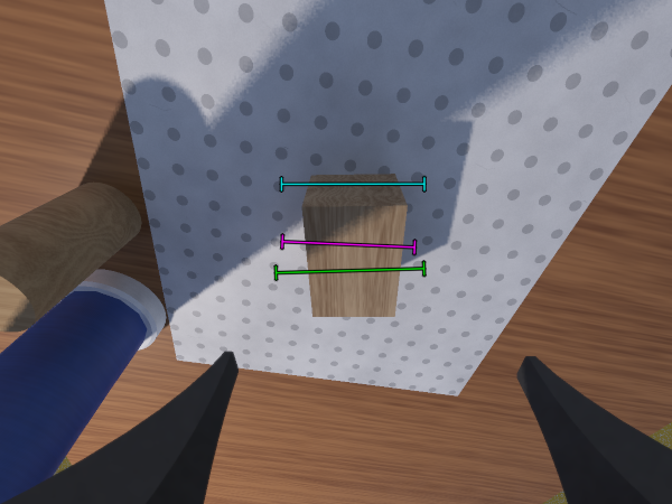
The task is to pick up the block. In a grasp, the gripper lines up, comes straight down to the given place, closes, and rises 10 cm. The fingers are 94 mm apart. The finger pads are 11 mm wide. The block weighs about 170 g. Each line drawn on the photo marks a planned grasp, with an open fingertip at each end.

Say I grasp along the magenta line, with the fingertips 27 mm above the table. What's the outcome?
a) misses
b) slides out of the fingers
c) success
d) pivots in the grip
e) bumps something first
c
